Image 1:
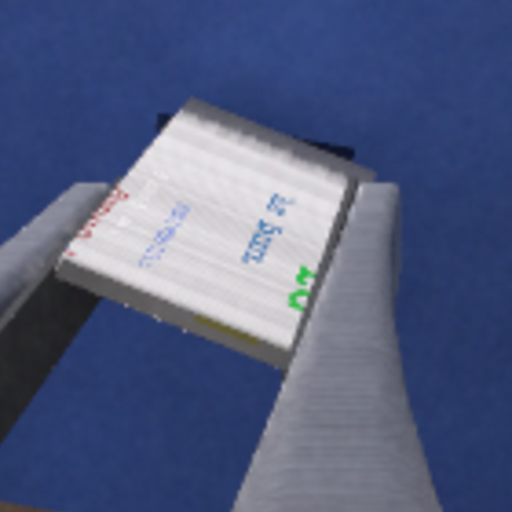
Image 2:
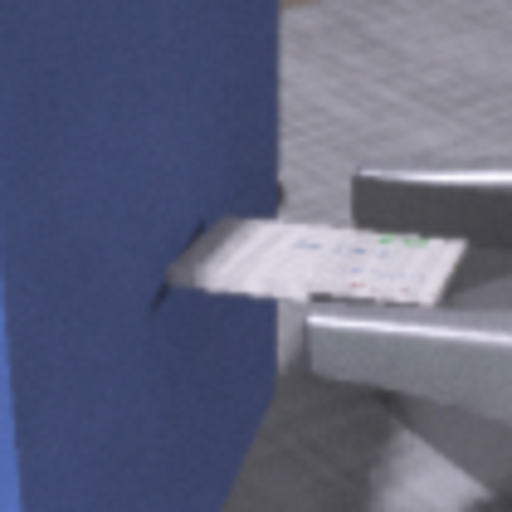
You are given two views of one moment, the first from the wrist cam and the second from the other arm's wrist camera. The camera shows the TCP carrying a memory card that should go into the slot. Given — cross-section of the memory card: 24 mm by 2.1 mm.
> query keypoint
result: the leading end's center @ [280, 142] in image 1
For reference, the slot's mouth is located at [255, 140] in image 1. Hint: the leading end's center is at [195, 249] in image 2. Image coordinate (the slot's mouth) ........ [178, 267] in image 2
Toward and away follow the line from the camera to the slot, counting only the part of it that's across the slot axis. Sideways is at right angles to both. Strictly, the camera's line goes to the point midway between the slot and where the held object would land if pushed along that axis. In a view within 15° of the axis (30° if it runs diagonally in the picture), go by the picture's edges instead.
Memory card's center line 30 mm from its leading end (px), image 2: [434, 274]
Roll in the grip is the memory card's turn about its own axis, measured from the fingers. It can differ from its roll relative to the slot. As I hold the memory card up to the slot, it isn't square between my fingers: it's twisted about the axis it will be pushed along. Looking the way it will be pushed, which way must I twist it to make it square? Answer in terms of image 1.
Counterclockwise
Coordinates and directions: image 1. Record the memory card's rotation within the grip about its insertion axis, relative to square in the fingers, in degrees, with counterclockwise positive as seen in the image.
-22°
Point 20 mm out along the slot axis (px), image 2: [337, 288]
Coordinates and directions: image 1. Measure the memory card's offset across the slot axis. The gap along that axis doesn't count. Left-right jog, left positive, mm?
2.8 mm
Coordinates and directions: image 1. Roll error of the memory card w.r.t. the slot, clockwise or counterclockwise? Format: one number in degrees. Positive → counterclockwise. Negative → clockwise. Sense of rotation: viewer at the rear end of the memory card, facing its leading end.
-11
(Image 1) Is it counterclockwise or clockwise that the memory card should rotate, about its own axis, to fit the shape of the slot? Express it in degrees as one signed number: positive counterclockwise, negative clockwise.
11
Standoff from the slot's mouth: 1.4 mm
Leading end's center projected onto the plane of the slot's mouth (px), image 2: [185, 247]
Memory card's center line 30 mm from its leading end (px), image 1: [194, 304]
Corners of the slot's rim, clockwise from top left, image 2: [204, 215], [204, 232], [149, 324], [148, 306]
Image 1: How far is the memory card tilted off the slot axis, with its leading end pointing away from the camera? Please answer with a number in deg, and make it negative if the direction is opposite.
1
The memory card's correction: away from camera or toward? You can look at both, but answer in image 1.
Away from the camera.
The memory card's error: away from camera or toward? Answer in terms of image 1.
Toward the camera.
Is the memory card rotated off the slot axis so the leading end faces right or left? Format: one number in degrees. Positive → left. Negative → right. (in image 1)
-1
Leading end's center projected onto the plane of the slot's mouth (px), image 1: [283, 136]
